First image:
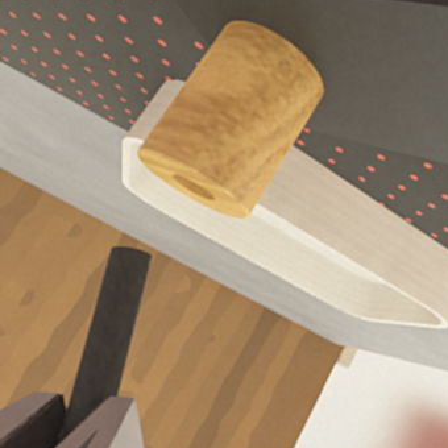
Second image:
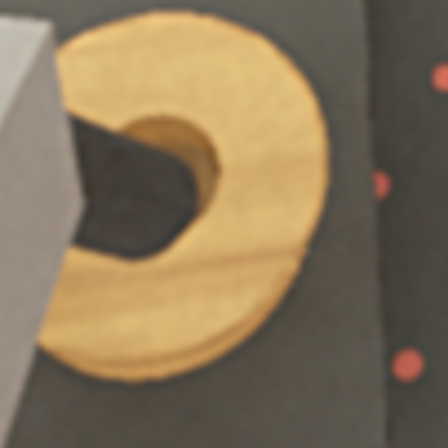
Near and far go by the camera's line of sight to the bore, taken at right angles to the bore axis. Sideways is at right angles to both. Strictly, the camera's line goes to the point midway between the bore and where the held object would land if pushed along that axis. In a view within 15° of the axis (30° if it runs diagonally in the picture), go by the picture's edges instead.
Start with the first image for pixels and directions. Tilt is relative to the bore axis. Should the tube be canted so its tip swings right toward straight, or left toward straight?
Right
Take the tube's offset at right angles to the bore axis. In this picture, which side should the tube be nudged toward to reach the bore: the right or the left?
It should be nudged toward the right.
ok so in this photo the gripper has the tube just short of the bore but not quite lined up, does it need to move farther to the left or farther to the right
farther to the right
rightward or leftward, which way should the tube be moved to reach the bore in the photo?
rightward
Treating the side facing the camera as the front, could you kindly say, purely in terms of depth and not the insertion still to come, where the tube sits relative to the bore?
In front of it
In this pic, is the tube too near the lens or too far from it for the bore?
Too near
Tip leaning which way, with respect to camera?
Away from the camera.
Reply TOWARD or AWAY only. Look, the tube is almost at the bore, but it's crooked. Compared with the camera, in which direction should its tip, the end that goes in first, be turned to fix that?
TOWARD
